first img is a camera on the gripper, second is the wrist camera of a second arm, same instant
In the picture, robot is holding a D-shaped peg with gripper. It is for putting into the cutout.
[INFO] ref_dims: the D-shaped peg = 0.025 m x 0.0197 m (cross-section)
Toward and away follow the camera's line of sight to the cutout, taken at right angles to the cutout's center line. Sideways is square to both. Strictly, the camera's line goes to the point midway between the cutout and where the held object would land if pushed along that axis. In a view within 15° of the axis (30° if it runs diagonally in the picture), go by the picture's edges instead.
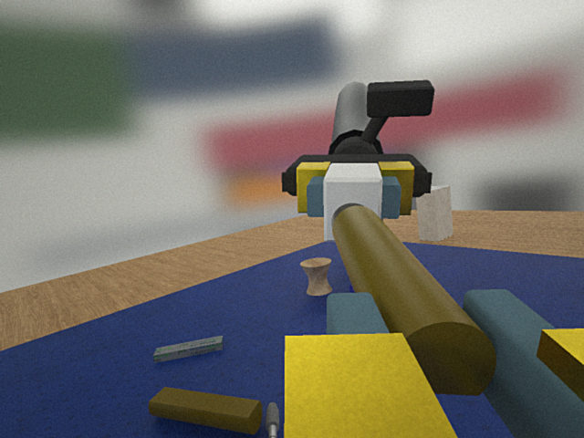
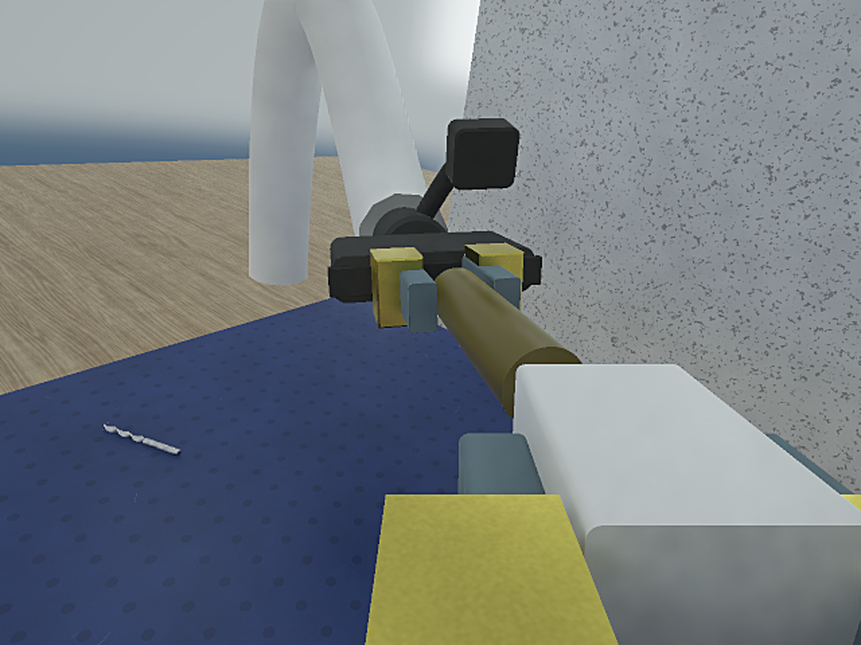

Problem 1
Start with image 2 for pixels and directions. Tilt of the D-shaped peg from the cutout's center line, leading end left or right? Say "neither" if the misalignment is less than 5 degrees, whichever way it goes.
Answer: right

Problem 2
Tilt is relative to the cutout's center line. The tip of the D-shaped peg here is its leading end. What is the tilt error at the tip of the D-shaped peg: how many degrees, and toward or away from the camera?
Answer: 7° away from the camera

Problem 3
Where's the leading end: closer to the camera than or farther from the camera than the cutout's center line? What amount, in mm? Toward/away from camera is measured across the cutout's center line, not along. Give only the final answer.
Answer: closer, 7.7 mm

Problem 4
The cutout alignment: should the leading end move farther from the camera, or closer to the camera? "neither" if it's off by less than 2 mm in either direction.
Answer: farther

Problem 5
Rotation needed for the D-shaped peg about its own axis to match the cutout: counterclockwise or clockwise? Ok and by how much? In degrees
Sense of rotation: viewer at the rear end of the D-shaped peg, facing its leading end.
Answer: counterclockwise, 6 degrees

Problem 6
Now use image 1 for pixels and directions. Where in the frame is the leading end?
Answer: (356, 229)

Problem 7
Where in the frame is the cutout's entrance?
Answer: (352, 223)

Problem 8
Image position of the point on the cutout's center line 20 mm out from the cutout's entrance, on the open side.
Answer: (351, 235)

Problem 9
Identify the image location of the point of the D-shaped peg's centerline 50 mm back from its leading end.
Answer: (382, 271)

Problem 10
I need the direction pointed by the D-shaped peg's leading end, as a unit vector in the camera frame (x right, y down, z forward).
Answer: [-0.02, -0.29, 0.96]

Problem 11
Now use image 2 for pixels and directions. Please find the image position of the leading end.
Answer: (544, 388)

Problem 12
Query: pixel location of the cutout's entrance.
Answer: (582, 474)

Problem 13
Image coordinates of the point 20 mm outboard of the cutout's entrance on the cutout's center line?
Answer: (561, 431)

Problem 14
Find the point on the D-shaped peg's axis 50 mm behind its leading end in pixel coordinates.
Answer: (489, 330)

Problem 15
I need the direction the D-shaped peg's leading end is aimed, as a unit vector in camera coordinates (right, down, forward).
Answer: [0.20, 0.31, -0.93]

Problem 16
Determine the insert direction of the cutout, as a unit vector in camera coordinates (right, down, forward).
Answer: [0.00, 0.29, -0.96]

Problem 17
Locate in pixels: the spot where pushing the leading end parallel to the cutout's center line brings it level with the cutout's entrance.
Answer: (574, 445)

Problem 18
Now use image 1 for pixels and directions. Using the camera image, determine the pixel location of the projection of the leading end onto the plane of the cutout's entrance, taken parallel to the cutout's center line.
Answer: (356, 211)

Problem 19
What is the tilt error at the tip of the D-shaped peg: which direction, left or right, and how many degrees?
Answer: Left, 11°

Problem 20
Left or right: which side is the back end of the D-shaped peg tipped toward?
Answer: Right
